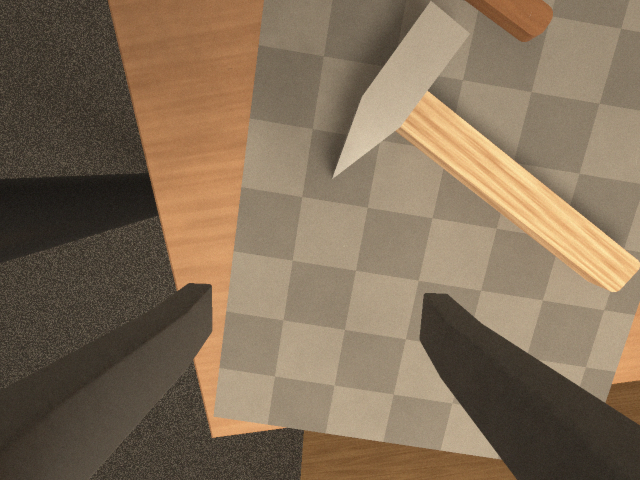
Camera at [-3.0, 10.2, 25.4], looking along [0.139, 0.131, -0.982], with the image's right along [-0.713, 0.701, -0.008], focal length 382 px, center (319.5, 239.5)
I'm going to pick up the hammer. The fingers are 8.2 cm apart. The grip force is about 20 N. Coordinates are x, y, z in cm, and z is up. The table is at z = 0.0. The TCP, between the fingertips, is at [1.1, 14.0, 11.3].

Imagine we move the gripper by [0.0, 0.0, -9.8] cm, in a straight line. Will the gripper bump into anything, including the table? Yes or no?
No

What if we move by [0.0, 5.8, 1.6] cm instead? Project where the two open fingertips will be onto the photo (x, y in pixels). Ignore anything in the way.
[315, 429] and [535, 438]

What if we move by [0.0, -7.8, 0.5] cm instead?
[46, 164] and [278, 174]

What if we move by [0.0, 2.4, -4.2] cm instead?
[270, 310] and [432, 317]

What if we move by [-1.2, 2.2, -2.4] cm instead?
[280, 303] and [459, 311]

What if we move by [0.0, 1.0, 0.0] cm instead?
[230, 325] and [437, 334]

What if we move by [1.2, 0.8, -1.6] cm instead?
[218, 325] and [404, 333]

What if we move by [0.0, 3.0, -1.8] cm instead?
[273, 340] and [456, 347]
